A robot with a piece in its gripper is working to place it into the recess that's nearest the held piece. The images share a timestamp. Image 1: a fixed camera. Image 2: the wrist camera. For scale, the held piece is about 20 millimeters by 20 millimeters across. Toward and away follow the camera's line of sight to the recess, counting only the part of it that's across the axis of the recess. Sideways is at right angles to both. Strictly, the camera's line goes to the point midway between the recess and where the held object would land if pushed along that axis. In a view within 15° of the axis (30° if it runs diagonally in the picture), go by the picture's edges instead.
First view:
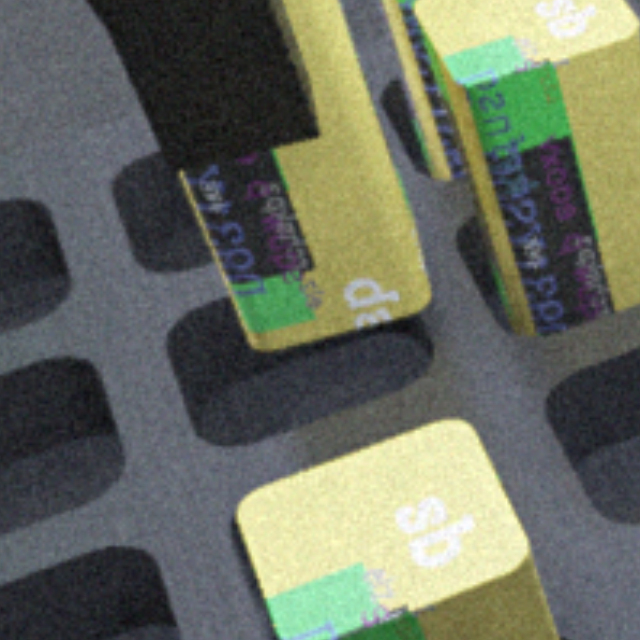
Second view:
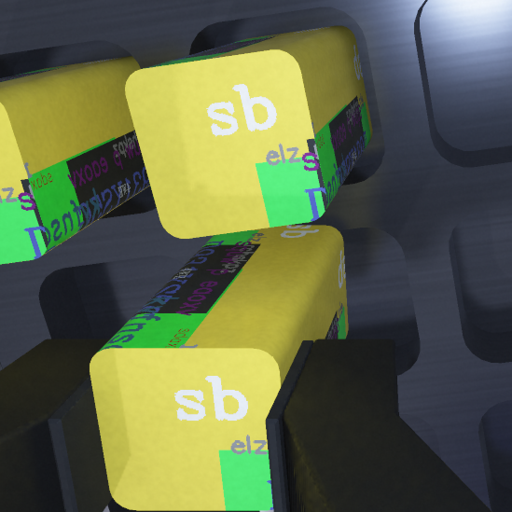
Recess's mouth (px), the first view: (298, 346)
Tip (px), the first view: (334, 278)
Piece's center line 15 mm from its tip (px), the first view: (294, 172)
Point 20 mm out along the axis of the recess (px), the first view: (242, 204)
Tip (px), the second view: (282, 285)
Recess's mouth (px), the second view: (332, 310)
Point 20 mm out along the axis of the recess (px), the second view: (308, 366)
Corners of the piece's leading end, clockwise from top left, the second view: (213, 225), (342, 225), (349, 343), (226, 343)
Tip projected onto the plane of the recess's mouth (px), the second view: (286, 279)
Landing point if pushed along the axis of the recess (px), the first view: (340, 296)
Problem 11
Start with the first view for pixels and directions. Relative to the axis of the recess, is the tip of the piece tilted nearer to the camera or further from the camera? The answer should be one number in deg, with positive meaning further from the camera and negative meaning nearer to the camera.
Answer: 0.0
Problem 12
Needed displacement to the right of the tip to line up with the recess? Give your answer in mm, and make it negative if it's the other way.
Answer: -6
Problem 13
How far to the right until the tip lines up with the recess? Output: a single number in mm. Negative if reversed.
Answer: -6
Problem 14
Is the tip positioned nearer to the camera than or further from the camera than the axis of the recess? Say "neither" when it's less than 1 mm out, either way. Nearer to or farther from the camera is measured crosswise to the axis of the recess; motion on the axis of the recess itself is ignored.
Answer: Further
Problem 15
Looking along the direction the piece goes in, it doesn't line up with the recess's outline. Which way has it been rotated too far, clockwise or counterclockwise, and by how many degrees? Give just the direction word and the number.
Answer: clockwise 8.1
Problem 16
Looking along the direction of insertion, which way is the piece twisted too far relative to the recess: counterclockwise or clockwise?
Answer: clockwise
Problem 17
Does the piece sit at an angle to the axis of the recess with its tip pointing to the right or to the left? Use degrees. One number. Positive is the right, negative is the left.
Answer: 0.1
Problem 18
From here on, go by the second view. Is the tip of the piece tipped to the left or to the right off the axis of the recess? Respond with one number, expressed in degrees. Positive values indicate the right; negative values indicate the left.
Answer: -0.1
